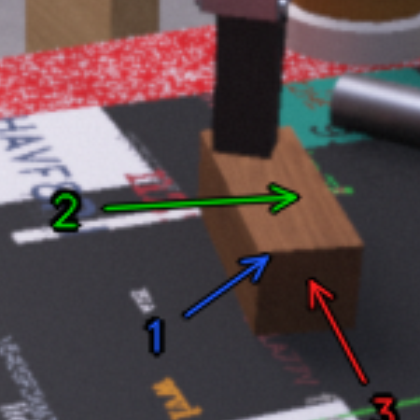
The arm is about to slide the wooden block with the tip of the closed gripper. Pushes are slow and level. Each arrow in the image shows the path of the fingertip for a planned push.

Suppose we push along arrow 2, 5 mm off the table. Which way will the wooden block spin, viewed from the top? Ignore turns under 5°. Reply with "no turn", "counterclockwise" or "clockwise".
clockwise
